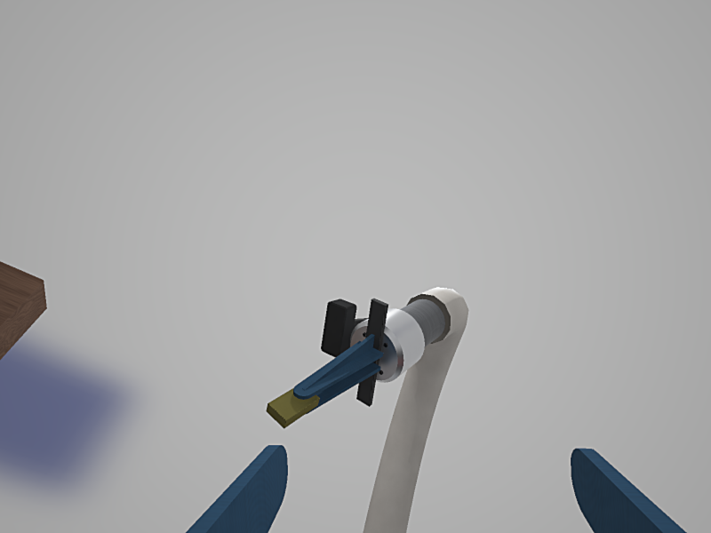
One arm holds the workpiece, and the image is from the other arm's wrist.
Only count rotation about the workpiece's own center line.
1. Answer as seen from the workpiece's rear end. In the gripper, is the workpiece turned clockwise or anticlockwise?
Anticlockwise

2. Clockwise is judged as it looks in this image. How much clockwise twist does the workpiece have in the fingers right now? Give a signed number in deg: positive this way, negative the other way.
10
